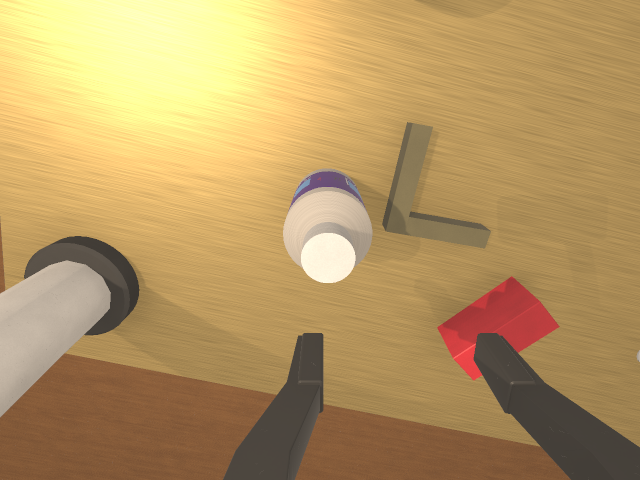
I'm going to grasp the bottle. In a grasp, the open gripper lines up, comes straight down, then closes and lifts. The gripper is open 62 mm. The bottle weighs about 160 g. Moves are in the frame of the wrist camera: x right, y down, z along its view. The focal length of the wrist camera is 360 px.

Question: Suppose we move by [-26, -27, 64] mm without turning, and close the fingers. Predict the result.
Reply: It slips out of the fingers as they lift.
